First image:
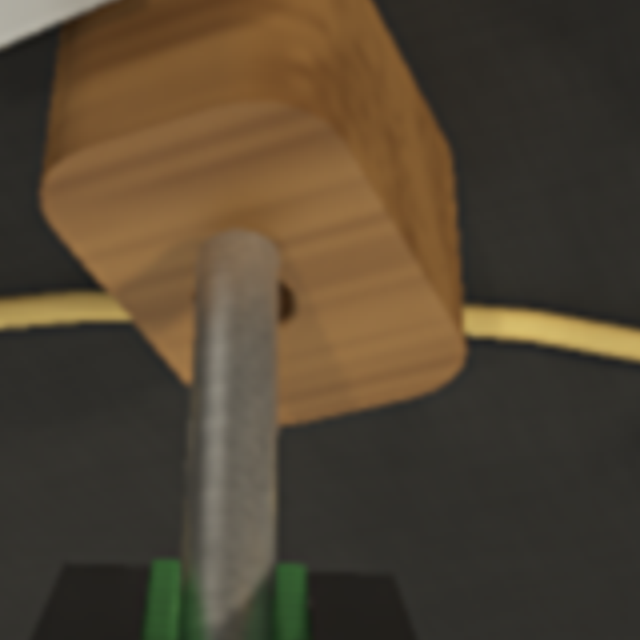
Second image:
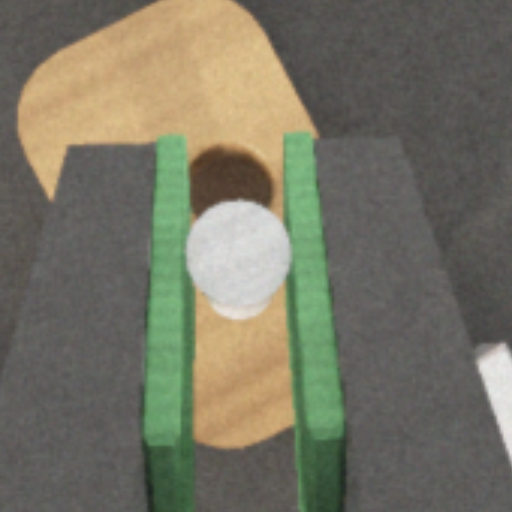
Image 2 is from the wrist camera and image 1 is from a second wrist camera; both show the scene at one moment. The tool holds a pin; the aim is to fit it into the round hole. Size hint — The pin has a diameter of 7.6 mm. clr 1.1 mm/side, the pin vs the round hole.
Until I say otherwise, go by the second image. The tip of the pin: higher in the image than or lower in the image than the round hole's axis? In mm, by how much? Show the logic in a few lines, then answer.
Tip at [239, 284], round hole at [228, 186]
Gap along the axis ≈ 2.6 mm
Pushed straight in, it lands at [239, 285]
Its miss has a component of 98.4 px toward the bottom of the picture
Scale that way ≈ 9.01 px/mm
Offset = 98.4 / 9.01 = 10.9 mm
So: 10.9 mm lower
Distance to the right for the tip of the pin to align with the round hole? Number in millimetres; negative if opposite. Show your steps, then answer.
Tip at [239, 284], round hole at [228, 186]
Gap along the axis ≈ 2.6 mm
Pushed straight in, it lands at [239, 285]
Its miss has a component of 11.0 px to the right
Scale that way ≈ 9.04 px/mm
Offset = 11.0 / 9.04 = 1.2 mm
So: -1.2
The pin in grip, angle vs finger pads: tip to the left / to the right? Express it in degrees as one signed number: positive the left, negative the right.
0
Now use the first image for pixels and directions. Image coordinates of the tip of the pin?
[238, 256]
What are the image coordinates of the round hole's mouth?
[245, 305]
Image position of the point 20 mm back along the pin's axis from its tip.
[232, 438]
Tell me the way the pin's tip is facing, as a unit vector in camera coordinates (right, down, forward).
[0.04, -0.80, 0.59]
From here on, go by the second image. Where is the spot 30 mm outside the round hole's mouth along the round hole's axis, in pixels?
[225, 150]
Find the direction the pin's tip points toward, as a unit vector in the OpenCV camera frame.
[-0.08, 0.01, 1.00]
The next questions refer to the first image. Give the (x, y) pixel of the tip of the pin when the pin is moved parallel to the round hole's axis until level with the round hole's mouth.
[238, 235]
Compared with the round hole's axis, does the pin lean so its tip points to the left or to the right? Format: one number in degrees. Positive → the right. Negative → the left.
0
